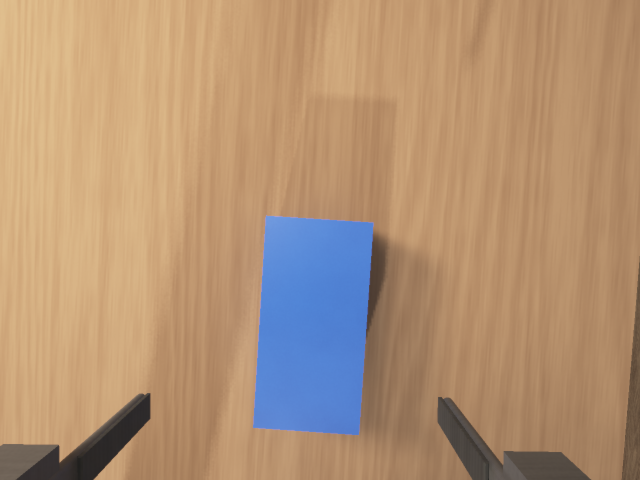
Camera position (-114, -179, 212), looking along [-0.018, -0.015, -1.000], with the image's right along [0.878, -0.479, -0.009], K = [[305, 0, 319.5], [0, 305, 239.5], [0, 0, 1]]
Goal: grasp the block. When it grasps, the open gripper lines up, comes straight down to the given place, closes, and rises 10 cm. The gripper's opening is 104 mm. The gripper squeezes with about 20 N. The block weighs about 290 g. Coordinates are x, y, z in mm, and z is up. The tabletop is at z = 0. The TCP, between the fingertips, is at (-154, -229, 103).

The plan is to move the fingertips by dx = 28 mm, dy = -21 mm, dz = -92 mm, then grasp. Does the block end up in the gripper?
No.

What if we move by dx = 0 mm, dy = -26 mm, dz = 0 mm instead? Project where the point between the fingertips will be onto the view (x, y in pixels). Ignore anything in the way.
(327, 468)
